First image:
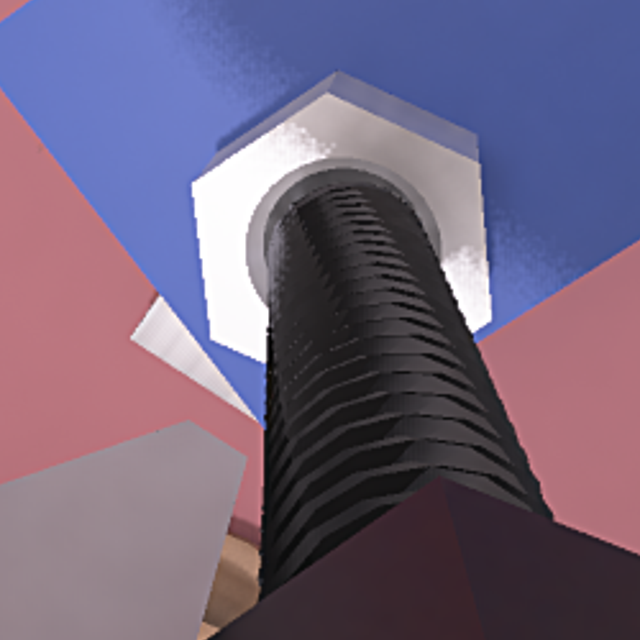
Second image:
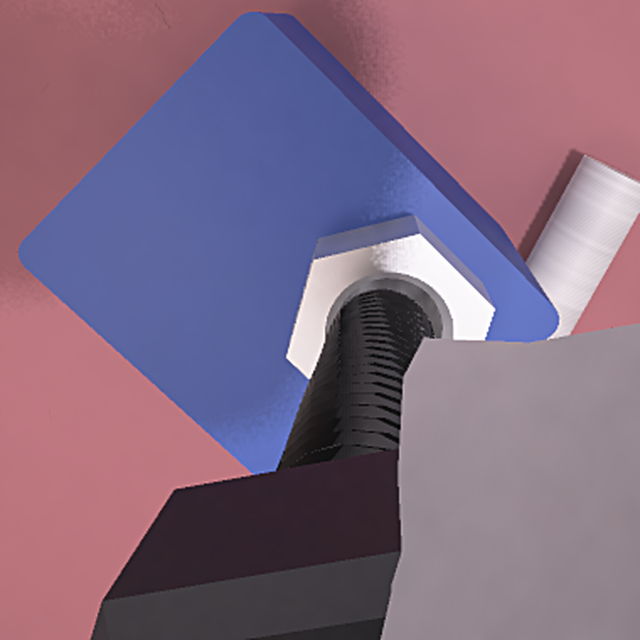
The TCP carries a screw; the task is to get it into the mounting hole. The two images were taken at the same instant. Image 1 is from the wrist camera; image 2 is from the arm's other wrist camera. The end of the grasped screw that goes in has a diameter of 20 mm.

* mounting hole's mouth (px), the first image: [343, 252]
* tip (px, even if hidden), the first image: [349, 256]
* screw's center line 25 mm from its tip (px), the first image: [366, 343]
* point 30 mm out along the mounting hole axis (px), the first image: [312, 369]
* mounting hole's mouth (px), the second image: [389, 333]
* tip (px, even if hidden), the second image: [382, 339]
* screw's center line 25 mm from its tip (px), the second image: [375, 390]
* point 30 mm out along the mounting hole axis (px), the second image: [396, 423]
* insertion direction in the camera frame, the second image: [0.02, -0.17, 0.98]
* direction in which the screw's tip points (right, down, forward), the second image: [0.09, -0.02, 1.00]
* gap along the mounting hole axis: 4.5 mm
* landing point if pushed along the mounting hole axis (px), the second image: [381, 328]
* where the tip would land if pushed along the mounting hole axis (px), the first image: [352, 243]
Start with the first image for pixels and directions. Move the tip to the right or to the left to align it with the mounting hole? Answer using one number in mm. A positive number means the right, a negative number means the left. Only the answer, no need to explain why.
-0.9
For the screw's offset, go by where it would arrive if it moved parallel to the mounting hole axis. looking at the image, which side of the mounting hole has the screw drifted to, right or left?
right
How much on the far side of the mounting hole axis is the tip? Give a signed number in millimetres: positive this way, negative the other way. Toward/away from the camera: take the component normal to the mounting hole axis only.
-1.6
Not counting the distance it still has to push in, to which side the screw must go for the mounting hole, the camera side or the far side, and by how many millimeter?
To the far side, 1.6 mm.
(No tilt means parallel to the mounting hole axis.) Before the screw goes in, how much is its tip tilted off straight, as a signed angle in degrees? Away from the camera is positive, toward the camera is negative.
+5°
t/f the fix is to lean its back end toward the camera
false
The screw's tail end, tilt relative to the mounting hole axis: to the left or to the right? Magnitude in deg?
8 deg right
